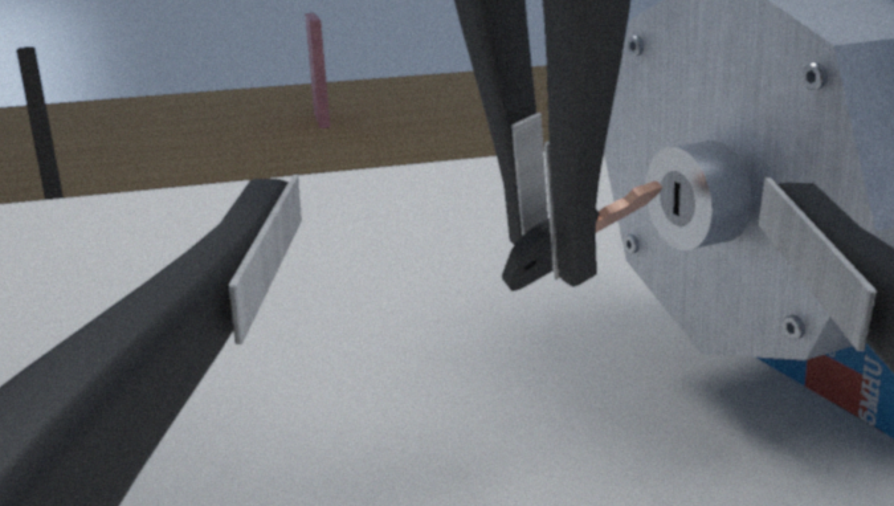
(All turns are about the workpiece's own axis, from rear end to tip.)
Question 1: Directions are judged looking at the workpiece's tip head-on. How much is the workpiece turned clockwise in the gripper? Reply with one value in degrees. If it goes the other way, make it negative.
-25.7
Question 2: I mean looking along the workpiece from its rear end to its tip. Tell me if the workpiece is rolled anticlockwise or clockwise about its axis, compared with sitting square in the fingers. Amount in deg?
Clockwise, 25.7°
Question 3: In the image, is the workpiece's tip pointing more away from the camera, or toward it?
Away
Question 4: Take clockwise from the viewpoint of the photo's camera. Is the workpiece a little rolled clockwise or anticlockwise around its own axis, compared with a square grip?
Clockwise
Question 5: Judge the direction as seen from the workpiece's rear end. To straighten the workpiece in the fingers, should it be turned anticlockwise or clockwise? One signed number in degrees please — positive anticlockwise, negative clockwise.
25.7
